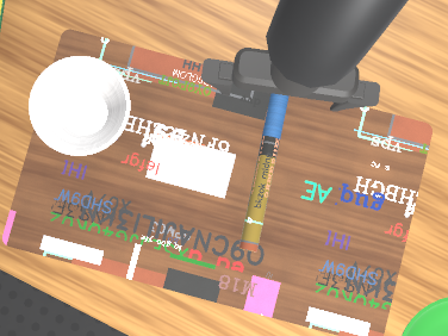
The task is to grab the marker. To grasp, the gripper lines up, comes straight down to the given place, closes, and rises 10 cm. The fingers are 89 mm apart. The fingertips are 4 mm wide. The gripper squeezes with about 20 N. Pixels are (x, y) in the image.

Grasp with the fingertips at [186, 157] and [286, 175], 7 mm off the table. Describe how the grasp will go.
It's held firmly, and lifts cleanly.
